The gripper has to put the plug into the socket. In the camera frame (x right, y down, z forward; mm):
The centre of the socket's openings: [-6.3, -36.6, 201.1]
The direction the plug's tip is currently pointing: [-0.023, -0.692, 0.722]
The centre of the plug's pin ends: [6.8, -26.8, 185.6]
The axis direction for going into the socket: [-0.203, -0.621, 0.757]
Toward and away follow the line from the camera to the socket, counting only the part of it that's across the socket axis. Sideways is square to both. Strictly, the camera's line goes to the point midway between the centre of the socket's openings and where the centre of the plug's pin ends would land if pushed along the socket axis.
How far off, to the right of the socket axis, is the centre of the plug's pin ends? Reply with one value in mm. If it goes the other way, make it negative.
9

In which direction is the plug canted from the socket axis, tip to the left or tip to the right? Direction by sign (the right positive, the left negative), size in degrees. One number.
11

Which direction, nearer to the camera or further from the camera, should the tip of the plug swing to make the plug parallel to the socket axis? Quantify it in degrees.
further, 1 degree
